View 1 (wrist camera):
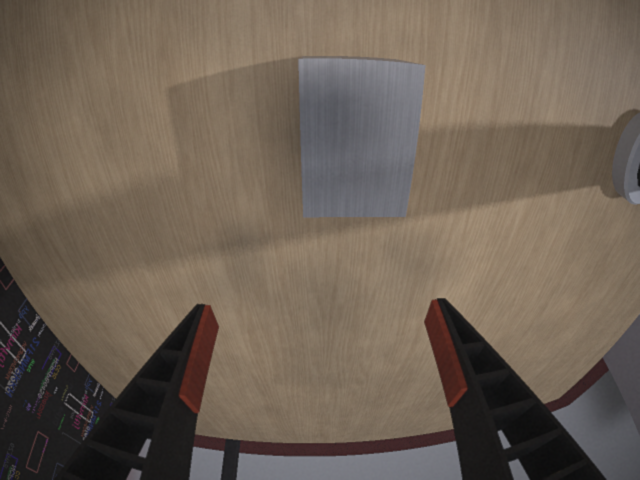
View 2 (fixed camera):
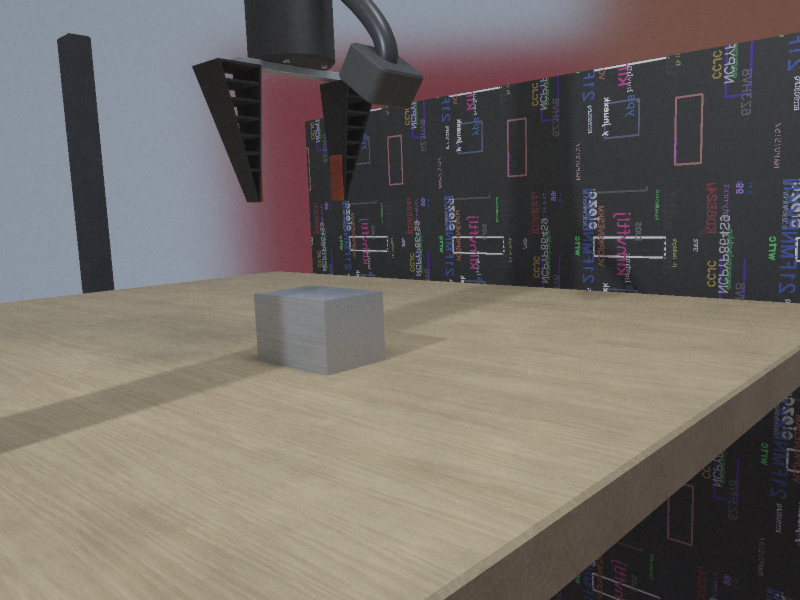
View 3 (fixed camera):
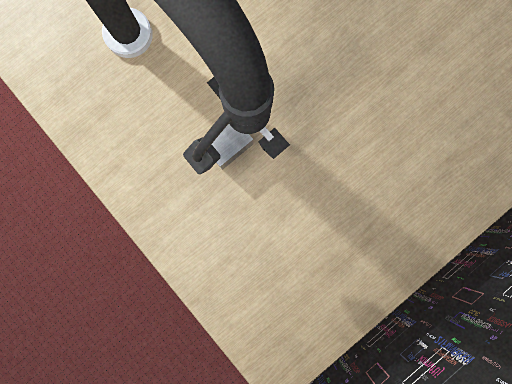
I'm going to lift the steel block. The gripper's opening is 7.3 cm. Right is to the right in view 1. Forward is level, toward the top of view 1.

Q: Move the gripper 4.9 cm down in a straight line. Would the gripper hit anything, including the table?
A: No
